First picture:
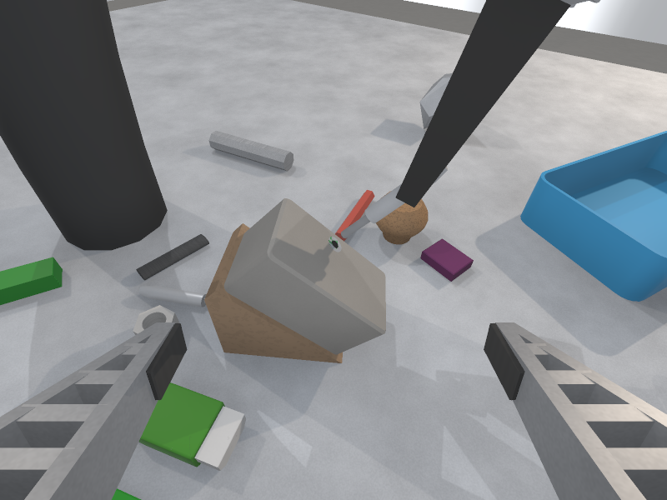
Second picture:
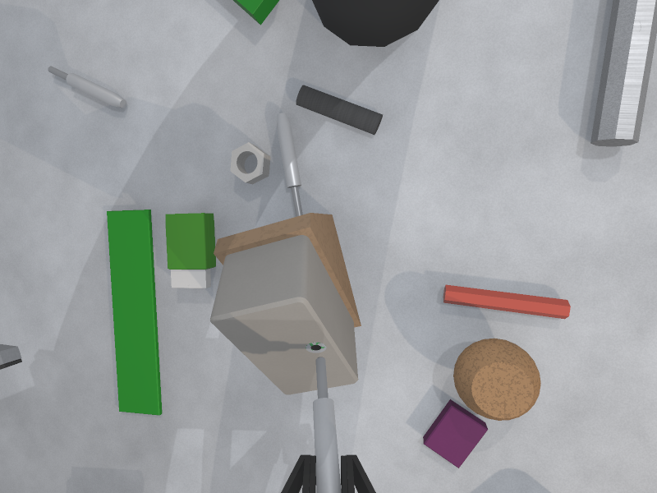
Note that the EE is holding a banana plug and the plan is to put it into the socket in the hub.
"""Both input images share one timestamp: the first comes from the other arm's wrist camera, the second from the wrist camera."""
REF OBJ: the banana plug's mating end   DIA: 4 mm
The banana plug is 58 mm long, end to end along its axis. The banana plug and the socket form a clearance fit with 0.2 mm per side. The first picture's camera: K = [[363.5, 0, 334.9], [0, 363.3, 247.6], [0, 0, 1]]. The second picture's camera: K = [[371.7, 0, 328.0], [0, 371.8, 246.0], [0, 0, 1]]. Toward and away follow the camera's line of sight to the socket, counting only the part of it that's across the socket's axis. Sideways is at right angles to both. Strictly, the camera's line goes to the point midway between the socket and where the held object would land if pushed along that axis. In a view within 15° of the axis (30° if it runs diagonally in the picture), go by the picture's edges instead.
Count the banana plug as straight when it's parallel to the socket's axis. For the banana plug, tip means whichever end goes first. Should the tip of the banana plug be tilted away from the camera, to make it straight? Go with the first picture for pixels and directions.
Yes
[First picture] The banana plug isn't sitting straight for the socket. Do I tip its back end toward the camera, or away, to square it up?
Toward
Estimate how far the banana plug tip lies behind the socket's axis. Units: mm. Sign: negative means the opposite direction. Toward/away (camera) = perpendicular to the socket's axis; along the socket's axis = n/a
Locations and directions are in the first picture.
1.6
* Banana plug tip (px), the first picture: (342, 235)
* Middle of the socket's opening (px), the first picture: (335, 244)
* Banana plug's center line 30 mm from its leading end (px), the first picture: (390, 202)
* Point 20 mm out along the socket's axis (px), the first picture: (364, 224)
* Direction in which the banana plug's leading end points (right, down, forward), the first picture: [-0.71, 0.49, 0.50]
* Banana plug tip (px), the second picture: (320, 358)
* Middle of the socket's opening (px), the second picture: (316, 347)
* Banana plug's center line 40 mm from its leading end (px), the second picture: (327, 467)
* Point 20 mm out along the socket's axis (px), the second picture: (315, 394)
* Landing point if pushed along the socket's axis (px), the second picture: (320, 346)
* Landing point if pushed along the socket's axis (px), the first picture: (334, 241)
